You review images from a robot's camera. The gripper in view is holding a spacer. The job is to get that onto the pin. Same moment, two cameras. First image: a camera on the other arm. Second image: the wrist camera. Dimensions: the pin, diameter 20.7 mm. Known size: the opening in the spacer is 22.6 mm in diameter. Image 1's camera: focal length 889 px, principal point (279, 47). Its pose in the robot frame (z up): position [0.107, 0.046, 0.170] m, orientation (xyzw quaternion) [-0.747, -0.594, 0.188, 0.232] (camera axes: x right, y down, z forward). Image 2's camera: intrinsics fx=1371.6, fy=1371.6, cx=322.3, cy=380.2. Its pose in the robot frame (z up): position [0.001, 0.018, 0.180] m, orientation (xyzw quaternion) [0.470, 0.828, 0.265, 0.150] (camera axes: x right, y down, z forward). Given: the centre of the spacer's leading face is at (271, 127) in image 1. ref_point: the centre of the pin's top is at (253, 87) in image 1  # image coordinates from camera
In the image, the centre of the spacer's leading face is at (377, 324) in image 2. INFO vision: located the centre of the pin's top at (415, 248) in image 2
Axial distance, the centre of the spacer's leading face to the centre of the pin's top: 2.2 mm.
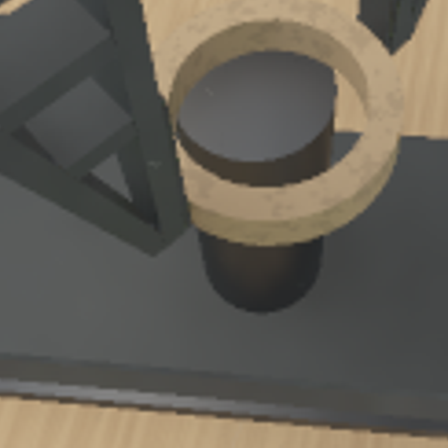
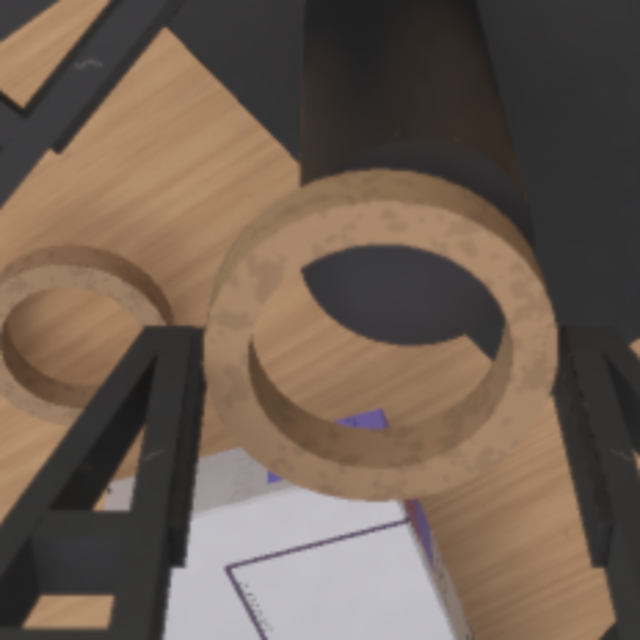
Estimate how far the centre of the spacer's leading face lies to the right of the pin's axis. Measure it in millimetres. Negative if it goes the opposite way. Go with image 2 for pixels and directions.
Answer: -3.9
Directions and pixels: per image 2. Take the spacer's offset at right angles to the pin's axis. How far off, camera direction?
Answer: 6.2 mm too far from the camera.
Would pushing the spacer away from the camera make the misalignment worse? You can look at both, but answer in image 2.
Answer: Yes
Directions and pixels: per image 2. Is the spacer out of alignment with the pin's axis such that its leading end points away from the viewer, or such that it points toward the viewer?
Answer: away
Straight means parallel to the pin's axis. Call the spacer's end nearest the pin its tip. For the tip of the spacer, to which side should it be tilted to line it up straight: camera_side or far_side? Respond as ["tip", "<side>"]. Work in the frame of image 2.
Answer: ["tip", "camera_side"]
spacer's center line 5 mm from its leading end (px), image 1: (269, 103)
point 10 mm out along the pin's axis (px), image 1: (251, 40)
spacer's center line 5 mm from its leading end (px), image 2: (379, 354)
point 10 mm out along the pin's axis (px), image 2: (422, 309)
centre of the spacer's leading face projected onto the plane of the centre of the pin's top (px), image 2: (377, 311)
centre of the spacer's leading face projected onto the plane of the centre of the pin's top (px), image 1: (271, 136)
